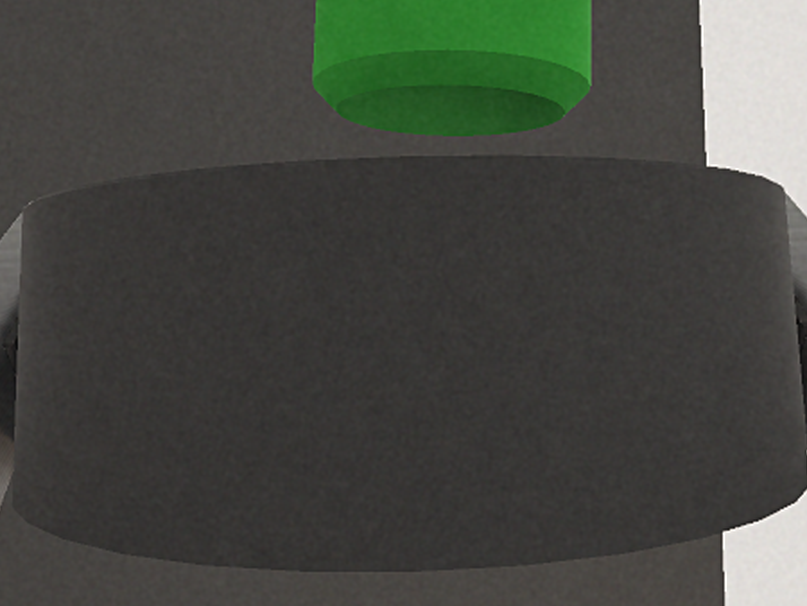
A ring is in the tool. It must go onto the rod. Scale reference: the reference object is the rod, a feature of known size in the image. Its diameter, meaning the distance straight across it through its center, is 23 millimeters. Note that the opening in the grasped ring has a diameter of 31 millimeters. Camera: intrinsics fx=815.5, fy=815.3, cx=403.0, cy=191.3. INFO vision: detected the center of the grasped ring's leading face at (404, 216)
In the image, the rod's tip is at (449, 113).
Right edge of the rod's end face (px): (563, 116)
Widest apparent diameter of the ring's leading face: 762 px
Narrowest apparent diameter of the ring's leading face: 86 px
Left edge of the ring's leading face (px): (60, 226)
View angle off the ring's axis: 84°
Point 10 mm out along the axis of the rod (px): (446, 233)
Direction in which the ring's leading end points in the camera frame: [-0.03, -0.99, 0.13]
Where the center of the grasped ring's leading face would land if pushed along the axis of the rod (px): (406, 133)
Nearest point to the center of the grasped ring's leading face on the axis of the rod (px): (447, 207)
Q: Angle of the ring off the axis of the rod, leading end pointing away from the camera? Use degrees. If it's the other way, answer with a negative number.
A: 0
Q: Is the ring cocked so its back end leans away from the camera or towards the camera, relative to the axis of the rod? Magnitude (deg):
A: 0°
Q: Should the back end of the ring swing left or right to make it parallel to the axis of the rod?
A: Left
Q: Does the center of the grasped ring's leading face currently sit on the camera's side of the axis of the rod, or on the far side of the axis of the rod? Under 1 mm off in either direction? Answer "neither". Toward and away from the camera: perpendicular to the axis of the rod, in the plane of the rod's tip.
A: Far side
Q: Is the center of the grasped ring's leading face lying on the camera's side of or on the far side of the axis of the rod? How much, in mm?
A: Far side, 8.7 mm
